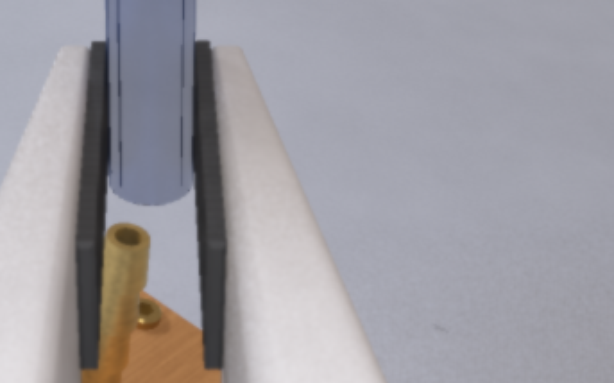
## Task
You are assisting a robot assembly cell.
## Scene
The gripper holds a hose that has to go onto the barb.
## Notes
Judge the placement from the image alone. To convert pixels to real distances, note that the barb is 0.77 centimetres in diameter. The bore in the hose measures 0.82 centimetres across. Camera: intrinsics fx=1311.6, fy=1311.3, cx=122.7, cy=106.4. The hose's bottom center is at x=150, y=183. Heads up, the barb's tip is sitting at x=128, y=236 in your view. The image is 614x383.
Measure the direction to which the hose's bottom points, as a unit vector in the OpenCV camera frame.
[0.01, 0.86, 0.51]
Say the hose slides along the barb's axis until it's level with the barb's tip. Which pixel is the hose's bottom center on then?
x=138, y=236
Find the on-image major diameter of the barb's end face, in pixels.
44 px
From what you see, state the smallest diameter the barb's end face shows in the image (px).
27 px
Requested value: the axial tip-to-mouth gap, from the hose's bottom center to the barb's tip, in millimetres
9.1 mm
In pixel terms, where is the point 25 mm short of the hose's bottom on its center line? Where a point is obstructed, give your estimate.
x=150, y=13
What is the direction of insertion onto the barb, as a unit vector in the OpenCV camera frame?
[-0.17, 0.83, 0.52]
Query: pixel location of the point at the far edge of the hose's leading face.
x=155, y=160
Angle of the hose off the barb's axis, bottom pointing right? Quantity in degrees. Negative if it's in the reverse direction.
11
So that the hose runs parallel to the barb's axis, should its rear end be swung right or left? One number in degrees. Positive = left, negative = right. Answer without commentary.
-11
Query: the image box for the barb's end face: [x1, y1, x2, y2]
[106, 222, 150, 250]
